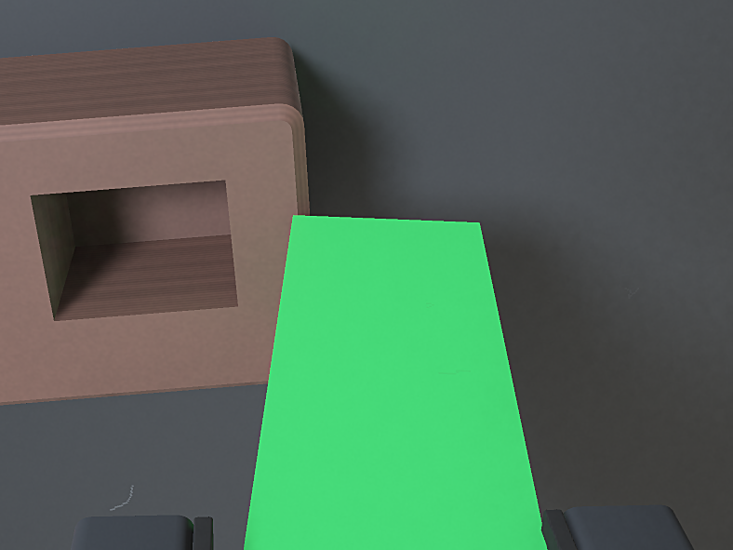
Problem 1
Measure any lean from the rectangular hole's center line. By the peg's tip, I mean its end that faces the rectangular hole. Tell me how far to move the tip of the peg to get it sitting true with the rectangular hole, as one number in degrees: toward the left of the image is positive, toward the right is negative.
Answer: 6°
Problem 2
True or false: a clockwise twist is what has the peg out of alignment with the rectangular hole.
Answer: True
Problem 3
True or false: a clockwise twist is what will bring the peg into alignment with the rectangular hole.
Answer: False
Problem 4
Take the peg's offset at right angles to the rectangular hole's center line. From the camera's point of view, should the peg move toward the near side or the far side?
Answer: Toward the near side.
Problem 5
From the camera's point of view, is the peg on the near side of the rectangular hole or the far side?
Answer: The far side.
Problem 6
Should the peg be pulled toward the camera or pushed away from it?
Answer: pulled
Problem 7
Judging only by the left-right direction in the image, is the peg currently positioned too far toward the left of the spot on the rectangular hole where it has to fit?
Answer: No
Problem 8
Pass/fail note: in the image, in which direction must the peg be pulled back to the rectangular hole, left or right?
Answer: Left
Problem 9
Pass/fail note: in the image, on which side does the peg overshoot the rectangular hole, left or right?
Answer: Right
